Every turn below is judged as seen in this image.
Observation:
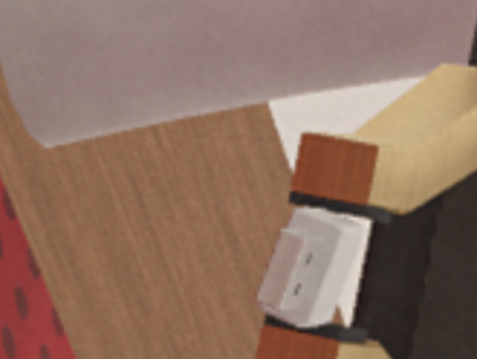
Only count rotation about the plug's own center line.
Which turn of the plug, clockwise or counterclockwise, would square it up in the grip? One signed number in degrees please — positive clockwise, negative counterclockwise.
-11
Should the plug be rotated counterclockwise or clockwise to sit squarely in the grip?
counterclockwise
